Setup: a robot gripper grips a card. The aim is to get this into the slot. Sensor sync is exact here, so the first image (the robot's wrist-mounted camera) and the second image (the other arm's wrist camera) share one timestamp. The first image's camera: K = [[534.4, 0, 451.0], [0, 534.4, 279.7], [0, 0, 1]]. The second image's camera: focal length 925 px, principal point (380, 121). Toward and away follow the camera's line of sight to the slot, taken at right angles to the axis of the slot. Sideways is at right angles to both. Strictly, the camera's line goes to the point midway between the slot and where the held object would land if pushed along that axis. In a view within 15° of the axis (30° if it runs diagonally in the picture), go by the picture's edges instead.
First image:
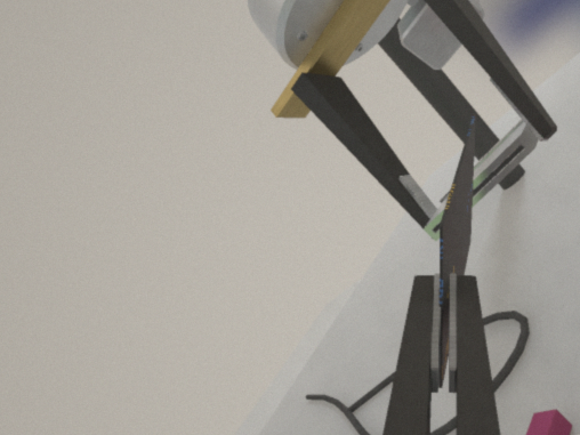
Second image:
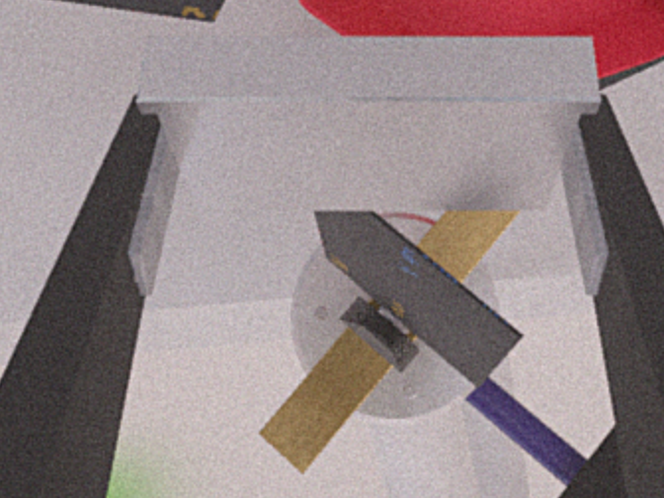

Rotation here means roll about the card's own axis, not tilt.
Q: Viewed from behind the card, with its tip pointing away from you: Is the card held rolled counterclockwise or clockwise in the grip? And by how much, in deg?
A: 0°

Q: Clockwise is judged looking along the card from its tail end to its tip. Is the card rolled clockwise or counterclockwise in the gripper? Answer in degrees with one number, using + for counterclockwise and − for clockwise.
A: 0

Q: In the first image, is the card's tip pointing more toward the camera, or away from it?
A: away
